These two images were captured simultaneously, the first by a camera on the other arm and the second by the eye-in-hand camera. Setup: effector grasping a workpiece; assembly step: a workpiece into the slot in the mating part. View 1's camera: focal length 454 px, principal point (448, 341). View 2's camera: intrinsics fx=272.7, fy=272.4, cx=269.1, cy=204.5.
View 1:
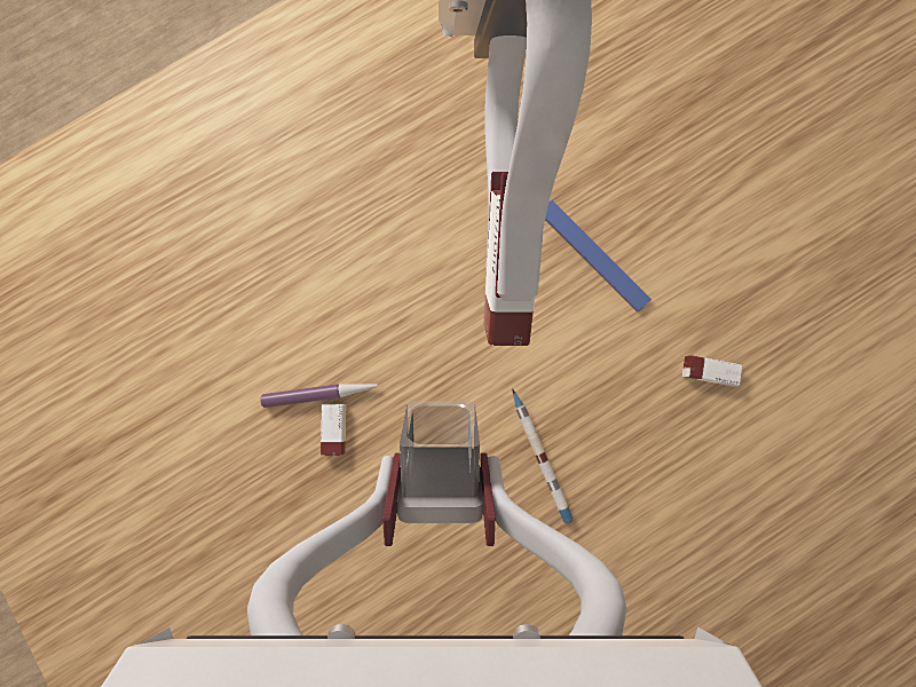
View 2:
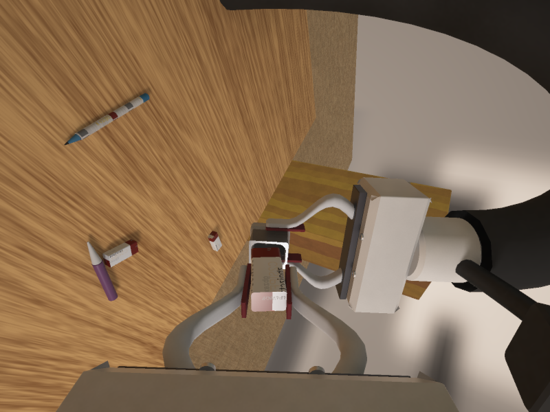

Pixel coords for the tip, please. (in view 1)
(505, 333)
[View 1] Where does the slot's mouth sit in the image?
(440, 421)
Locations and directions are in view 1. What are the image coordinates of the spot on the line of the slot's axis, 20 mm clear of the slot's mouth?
(440, 363)
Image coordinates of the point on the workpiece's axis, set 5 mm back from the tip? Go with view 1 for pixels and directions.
(506, 317)
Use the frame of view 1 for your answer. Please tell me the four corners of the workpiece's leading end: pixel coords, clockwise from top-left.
(482, 321), (520, 321), (530, 346), (488, 345)
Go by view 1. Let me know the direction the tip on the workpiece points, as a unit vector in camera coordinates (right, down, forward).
[-0.02, 0.90, 0.44]
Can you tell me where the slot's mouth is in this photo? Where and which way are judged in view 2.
(268, 255)
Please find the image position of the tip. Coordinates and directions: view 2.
(265, 255)
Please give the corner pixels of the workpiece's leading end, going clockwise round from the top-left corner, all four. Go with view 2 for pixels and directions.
(251, 248), (279, 247), (279, 263), (251, 264)
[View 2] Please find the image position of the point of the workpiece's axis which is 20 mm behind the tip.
(267, 276)
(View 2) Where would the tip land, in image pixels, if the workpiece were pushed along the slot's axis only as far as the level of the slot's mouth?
(268, 232)
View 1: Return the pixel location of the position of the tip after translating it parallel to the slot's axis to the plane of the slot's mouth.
(501, 421)
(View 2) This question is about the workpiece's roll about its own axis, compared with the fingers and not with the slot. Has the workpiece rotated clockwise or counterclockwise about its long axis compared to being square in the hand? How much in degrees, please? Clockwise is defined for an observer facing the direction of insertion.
0°
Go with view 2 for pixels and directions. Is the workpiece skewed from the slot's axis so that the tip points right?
No
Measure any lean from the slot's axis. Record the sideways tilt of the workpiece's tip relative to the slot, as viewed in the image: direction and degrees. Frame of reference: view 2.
Left, 7°
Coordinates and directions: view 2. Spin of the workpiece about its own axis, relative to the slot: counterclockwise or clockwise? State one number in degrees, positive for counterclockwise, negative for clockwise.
2
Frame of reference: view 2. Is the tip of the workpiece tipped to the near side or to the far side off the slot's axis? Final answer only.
Far side
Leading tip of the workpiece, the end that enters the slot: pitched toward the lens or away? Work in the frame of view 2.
Away
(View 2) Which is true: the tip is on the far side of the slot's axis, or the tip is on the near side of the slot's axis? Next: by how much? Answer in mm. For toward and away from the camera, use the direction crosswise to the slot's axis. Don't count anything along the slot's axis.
19.6 mm to the near side
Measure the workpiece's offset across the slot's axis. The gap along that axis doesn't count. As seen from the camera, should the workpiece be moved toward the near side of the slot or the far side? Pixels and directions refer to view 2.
far
